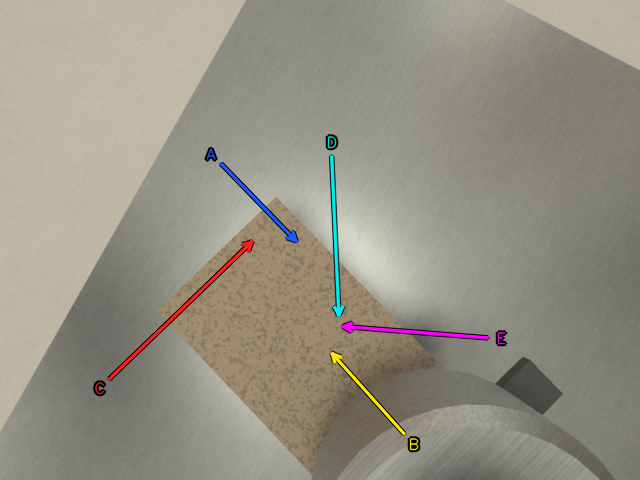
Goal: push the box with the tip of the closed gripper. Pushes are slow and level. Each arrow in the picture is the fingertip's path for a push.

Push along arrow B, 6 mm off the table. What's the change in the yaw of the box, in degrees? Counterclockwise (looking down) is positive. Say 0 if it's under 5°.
0

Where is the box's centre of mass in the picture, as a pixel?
[300, 324]
